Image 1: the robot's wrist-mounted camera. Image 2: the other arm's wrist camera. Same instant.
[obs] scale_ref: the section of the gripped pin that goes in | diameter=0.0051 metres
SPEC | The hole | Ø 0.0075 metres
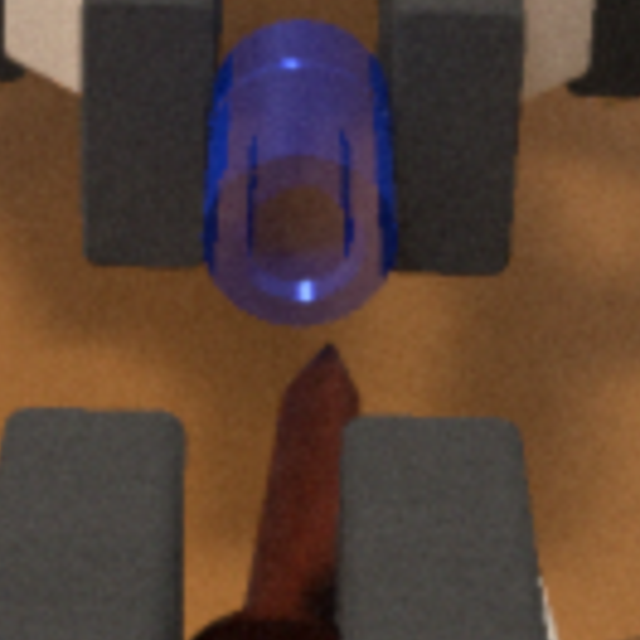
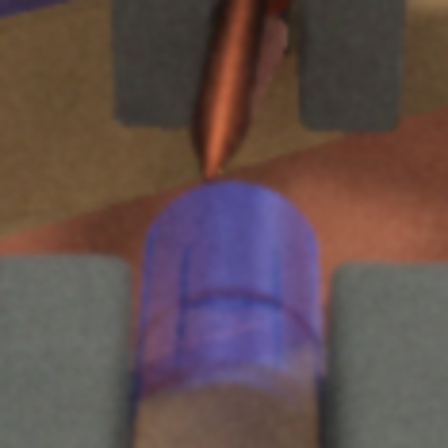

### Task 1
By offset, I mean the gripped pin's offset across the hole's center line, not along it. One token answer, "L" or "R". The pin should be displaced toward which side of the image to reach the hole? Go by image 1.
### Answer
L
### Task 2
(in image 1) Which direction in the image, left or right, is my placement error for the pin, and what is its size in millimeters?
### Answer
Right, 2.0 mm
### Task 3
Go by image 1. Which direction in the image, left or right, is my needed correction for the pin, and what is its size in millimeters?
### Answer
Left, 2.0 mm
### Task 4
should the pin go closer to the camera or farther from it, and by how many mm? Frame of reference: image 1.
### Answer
closer to the camera, 0.8 mm
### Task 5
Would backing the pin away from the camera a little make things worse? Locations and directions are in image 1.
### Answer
Yes
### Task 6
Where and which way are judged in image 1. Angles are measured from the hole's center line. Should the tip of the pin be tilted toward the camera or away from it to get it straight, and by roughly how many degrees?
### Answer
Toward the camera, 2.9°
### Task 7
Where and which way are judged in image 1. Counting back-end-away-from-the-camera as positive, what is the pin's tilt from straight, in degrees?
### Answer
-2.9 degrees
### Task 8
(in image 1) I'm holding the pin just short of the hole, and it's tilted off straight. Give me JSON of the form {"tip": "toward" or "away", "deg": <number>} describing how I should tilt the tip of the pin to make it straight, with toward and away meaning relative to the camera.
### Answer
{"tip": "toward", "deg": 2.9}
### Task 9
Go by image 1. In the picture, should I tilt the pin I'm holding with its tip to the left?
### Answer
Yes
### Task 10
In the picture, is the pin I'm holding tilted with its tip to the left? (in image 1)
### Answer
No
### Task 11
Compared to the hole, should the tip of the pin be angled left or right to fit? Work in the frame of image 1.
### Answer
Left.
